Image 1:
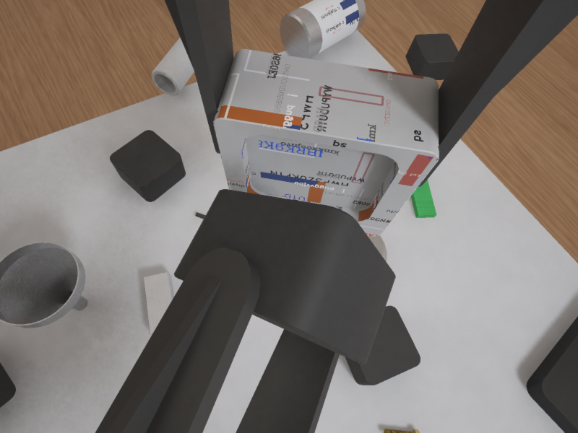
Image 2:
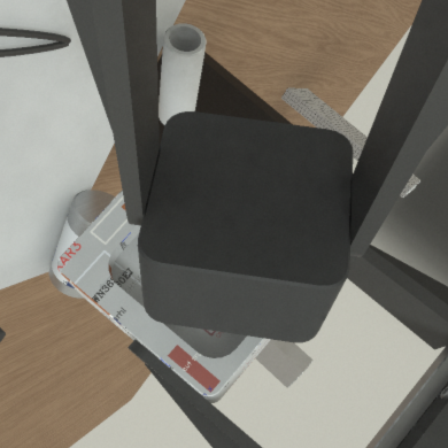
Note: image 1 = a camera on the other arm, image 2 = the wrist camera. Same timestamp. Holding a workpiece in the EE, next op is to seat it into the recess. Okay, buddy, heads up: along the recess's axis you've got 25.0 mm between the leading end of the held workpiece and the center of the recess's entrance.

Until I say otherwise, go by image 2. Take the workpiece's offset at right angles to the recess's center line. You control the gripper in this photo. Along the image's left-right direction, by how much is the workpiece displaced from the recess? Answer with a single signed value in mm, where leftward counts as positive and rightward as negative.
-9.1 mm
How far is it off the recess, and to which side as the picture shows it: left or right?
9.1 mm to the right
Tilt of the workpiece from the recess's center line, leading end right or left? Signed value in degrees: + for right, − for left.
-5
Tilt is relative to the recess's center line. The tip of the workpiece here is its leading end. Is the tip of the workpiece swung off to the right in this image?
No.
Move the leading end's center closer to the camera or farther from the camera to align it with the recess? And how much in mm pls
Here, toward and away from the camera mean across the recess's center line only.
Farther, 9.0 mm
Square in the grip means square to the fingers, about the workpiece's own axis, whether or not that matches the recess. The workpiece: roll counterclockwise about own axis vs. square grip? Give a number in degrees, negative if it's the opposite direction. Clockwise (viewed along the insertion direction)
0
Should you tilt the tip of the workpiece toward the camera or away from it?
away
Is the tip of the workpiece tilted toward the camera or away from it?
toward
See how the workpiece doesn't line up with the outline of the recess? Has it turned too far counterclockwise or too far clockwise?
counterclockwise
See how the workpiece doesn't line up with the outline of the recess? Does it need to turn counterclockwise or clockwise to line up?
clockwise
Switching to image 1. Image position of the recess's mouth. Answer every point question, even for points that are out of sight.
[313, 185]
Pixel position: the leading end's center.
[308, 234]
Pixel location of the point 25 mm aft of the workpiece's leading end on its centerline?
[276, 308]
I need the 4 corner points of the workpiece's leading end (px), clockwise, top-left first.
[214, 187], [347, 208], [398, 279], [287, 248]
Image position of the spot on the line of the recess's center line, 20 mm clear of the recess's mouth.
[305, 234]
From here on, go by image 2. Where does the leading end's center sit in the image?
[238, 258]
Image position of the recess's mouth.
[208, 258]
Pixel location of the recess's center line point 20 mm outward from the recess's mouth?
[206, 236]
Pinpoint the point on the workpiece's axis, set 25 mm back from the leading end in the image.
[249, 202]
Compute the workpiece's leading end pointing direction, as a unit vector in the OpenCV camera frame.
[-0.03, 0.45, 0.89]
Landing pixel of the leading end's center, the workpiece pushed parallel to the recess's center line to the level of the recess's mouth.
[236, 283]
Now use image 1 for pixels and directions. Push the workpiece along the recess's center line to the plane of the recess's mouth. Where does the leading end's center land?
[319, 168]
